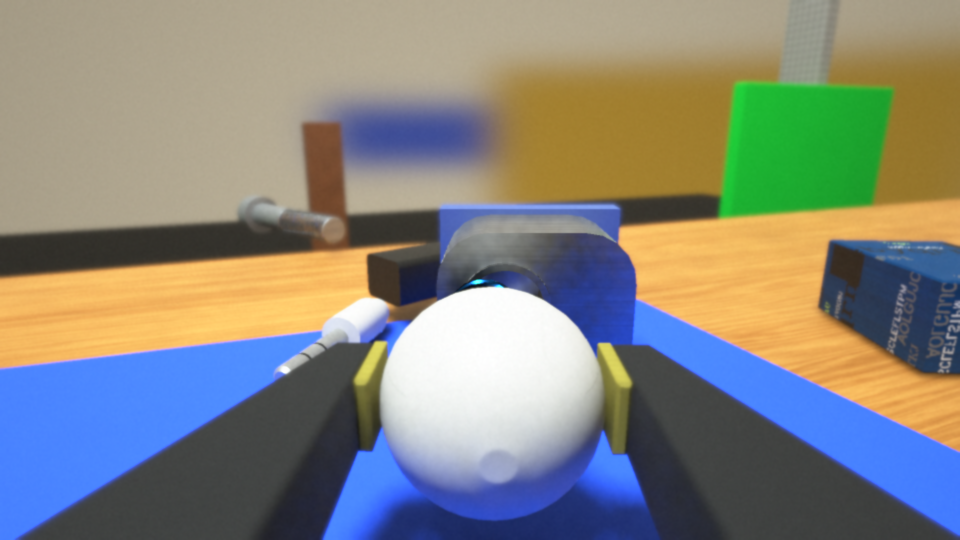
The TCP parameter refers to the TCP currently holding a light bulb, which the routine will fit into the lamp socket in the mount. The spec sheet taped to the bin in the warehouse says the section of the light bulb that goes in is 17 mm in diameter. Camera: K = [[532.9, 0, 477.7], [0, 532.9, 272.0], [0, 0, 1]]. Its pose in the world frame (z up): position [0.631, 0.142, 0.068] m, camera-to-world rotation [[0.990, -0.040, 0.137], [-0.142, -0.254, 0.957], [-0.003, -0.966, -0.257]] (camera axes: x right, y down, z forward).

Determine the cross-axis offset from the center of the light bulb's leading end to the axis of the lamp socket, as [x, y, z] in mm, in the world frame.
[4.7, -0.8, -0.6]

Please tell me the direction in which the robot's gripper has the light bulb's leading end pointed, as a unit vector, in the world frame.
[0.12, 0.99, 0.02]

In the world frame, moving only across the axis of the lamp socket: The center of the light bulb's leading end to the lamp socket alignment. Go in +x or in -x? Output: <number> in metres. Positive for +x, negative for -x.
0.0047

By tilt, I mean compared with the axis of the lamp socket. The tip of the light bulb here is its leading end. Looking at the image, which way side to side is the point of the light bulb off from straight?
Left

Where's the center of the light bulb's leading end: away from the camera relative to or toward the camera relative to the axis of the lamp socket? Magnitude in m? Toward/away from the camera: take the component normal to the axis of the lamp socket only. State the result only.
toward, 0.0007 m

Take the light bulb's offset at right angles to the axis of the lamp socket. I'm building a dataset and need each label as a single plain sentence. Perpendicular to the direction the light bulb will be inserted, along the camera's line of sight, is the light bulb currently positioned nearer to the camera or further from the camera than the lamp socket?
It is positioned nearer to the camera.
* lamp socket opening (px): (505, 309)
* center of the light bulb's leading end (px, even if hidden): (484, 313)
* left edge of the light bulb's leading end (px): (449, 314)
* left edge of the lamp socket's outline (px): (465, 309)
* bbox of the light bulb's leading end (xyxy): [449, 280, 518, 345]
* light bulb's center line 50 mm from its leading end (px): (496, 446)
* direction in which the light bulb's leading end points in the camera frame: [-0.02, -0.27, 0.96]
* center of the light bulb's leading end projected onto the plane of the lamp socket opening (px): (484, 306)
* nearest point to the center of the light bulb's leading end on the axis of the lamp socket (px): (505, 316)
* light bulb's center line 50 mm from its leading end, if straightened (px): (477, 441)
